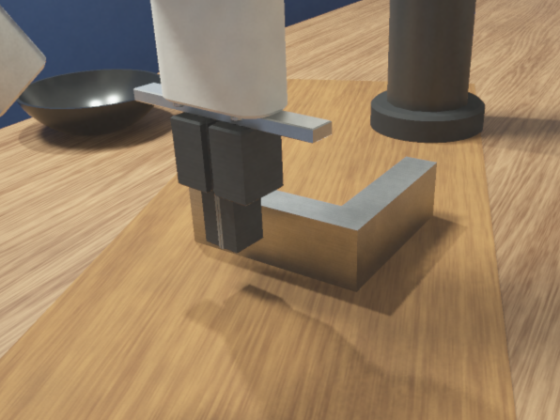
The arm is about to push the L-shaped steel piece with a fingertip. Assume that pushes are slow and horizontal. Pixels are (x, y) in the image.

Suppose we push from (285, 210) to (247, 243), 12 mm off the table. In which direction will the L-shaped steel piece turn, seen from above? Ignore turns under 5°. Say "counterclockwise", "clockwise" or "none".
counterclockwise
